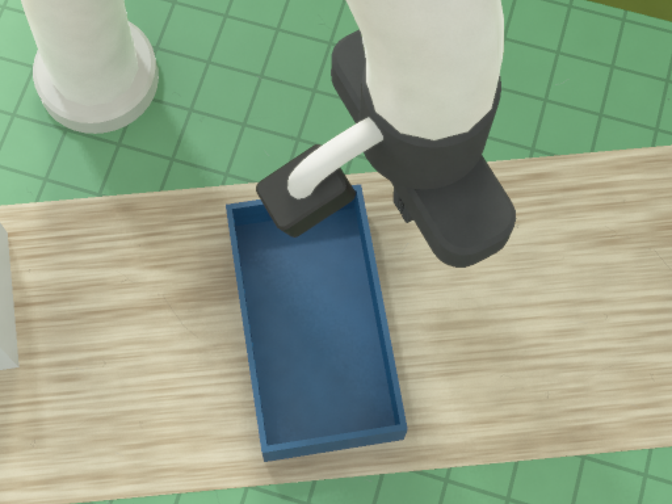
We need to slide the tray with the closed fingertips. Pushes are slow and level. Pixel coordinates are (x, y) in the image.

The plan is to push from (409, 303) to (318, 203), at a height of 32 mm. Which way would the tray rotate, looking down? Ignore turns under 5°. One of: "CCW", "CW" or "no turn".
CCW
